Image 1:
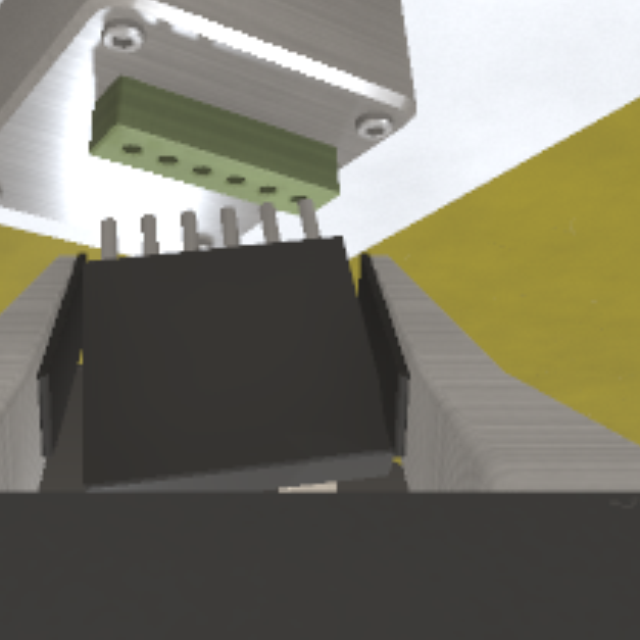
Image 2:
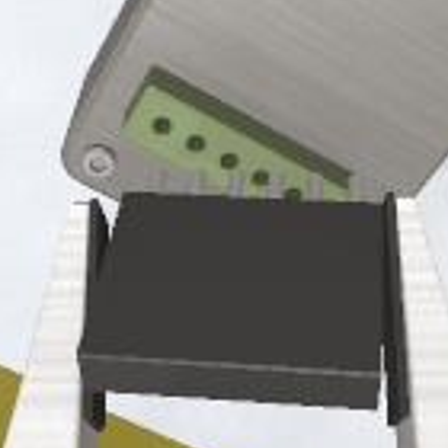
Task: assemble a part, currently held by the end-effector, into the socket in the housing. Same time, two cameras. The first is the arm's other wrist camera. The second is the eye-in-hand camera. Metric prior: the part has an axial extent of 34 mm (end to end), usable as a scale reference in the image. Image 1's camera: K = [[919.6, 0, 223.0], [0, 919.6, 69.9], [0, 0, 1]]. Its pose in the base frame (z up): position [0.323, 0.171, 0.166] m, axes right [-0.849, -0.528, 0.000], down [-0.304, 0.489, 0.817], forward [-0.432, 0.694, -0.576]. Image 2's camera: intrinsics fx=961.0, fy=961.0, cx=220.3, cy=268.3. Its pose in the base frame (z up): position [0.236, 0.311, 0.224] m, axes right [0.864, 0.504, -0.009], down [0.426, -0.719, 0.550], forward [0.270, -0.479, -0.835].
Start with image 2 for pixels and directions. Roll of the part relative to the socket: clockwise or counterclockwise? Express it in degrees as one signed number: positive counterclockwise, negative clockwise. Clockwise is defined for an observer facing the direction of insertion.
32

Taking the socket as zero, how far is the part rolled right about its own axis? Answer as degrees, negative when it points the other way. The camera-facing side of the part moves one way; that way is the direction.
-32

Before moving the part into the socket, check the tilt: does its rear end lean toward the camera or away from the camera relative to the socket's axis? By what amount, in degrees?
away, 11°

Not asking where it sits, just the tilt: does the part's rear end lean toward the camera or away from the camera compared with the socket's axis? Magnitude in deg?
away, 11°

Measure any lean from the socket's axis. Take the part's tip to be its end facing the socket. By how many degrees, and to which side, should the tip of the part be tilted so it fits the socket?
7° to the left

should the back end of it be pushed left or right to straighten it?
right

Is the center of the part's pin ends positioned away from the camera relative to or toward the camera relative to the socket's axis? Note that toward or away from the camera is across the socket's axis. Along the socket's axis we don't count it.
toward

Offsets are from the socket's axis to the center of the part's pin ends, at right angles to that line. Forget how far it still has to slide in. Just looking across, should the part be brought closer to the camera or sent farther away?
farther away

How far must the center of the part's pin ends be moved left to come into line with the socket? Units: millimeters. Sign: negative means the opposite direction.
1.5
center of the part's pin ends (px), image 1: (207, 212)
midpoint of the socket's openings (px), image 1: (219, 177)
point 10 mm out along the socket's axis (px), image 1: (218, 248)
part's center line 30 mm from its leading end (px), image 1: (236, 440)
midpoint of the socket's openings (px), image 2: (245, 171)
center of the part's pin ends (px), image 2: (256, 176)
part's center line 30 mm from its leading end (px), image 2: (231, 352)
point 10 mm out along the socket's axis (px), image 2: (246, 208)
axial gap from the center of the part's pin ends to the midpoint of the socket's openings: 4.4 mm
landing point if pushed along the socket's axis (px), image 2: (256, 160)
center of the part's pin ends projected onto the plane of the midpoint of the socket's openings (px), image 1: (208, 182)

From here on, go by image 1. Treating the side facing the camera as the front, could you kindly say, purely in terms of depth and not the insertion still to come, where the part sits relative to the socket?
Behind it

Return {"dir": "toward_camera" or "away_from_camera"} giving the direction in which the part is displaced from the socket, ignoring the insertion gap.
{"dir": "away_from_camera"}

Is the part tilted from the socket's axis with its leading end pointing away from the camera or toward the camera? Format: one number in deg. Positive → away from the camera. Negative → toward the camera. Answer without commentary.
11
